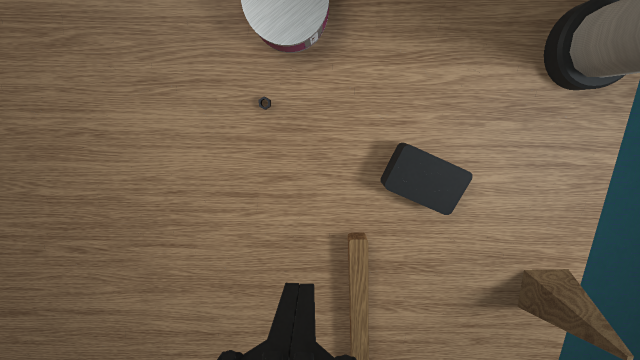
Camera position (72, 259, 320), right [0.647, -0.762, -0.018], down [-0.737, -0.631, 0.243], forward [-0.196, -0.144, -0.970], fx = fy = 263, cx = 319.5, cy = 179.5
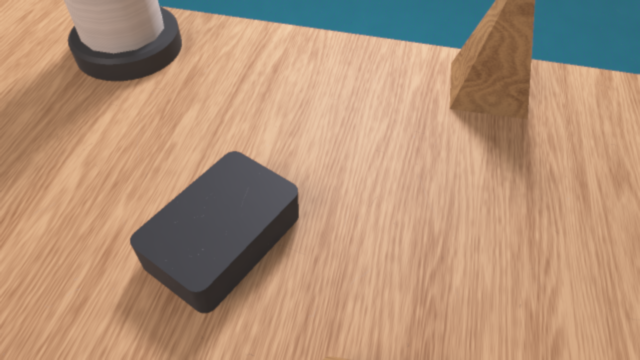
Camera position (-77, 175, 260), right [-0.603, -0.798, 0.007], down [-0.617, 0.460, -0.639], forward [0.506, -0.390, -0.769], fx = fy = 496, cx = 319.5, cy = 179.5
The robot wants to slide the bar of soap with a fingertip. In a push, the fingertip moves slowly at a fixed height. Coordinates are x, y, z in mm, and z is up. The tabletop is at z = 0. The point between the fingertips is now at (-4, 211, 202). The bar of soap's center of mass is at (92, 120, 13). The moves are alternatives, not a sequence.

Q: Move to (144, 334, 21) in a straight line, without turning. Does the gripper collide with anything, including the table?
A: Yes

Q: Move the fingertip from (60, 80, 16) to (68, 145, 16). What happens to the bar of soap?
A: It slides, and turns clockwise by about 15° (seen from above).

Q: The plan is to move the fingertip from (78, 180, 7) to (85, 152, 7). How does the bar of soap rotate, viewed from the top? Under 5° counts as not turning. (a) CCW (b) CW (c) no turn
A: c

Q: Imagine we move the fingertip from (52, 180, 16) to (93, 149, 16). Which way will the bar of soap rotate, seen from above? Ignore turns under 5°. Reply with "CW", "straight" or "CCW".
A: CW
